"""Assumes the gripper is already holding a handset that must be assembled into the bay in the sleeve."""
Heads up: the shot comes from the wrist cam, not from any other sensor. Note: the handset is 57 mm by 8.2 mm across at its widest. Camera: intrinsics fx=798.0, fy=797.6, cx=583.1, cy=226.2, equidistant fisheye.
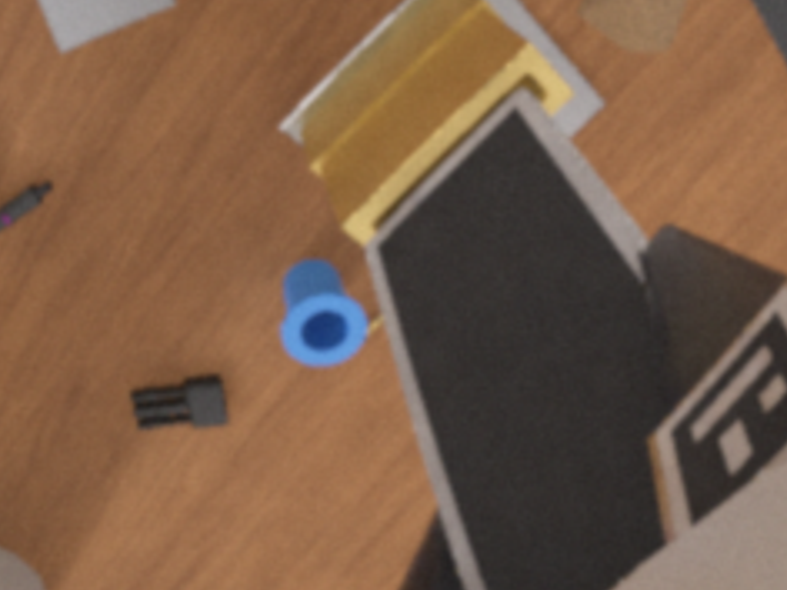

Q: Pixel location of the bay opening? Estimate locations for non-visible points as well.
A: [459, 159]

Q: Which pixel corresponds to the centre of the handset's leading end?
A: [450, 176]

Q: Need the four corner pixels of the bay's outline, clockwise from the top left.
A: [368, 225], [528, 69], [551, 95], [394, 246]

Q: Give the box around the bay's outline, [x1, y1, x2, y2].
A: [368, 69, 551, 246]

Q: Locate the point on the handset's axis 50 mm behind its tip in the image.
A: [507, 296]

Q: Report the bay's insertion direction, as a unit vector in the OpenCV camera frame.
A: [-0.43, -0.47, 0.77]

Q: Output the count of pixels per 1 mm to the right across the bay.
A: 3.6

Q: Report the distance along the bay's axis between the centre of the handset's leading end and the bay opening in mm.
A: 13.6 mm

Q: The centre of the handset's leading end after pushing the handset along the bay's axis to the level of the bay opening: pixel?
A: [435, 154]

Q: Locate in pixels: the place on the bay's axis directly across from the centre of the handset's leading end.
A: [475, 181]

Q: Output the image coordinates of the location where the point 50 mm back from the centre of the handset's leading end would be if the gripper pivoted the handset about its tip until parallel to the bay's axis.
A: [524, 284]

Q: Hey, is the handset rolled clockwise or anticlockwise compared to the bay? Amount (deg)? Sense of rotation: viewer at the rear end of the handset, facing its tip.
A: anticlockwise, 4 deg

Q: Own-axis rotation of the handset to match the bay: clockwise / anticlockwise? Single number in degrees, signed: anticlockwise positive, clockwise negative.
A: -4

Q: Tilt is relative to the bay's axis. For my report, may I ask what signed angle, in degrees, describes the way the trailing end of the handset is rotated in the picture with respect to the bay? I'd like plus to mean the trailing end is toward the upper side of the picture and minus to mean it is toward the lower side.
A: -2°

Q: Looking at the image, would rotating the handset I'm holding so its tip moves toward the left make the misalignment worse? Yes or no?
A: No

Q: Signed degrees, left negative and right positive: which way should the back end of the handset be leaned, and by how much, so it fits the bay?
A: +4°

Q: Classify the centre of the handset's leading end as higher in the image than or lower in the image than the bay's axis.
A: higher

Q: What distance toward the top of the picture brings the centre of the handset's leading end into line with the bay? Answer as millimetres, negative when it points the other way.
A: -2.9

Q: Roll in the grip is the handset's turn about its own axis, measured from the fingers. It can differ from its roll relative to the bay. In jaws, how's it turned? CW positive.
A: +12°

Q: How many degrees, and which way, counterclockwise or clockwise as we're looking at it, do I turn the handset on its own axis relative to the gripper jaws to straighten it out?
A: 12 degrees counterclockwise

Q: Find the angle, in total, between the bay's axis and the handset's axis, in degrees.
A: 5 deg
